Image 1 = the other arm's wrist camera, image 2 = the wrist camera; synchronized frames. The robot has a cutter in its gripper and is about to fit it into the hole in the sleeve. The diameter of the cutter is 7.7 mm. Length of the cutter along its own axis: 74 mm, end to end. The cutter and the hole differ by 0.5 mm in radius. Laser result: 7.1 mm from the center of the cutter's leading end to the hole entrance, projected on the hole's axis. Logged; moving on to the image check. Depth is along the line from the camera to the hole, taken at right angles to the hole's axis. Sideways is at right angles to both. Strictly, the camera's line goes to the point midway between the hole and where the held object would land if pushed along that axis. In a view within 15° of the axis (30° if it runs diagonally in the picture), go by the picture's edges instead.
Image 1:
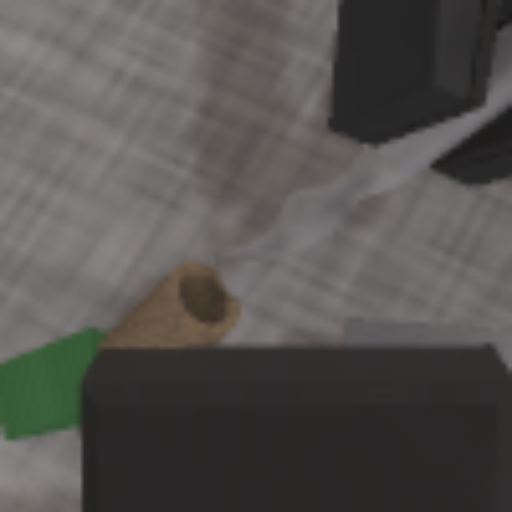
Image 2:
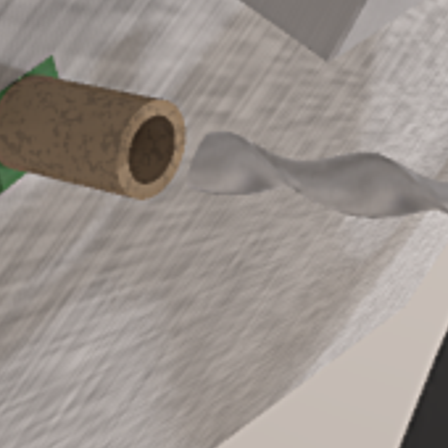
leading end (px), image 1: (229, 275)
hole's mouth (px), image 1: (203, 298)
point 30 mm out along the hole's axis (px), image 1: (322, 183)
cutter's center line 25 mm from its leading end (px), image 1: (328, 200)
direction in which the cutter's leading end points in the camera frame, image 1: [-0.51, 0.35, 0.78]
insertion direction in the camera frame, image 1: [-0.53, 0.48, 0.70]
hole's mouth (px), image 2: (152, 149)
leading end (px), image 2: (200, 159)
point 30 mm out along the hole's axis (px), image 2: (355, 194)
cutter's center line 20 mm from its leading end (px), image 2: (349, 182)
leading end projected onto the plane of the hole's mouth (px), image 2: (155, 149)
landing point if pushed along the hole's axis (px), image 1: (202, 300)

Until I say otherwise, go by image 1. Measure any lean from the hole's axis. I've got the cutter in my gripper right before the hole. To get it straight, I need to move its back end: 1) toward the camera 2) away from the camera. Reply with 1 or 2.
2

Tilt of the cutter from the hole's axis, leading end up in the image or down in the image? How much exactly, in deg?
5 degrees up

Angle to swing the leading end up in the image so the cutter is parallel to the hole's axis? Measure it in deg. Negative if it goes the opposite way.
-5
